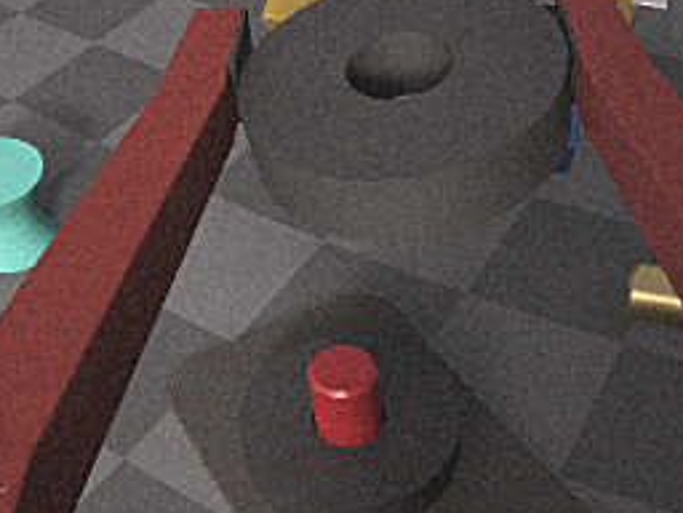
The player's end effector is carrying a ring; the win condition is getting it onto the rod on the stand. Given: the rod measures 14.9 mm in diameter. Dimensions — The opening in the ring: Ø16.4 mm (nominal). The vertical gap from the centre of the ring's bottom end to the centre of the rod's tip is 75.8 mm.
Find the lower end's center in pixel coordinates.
(412, 126)
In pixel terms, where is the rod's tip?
(342, 368)
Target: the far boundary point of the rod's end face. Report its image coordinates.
(341, 345)
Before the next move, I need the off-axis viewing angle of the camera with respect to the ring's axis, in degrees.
50°
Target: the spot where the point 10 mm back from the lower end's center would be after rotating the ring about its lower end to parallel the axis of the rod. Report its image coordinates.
(410, 75)
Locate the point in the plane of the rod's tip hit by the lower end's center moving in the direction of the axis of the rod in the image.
(421, 409)
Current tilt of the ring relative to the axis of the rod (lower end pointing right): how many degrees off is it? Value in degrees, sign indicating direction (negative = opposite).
7
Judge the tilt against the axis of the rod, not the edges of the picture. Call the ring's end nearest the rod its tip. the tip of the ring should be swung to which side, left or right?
left
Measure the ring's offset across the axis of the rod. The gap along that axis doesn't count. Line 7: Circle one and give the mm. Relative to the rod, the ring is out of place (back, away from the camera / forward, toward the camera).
Forward, toward the camera, 12.4 mm
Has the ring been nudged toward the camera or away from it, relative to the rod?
Toward it
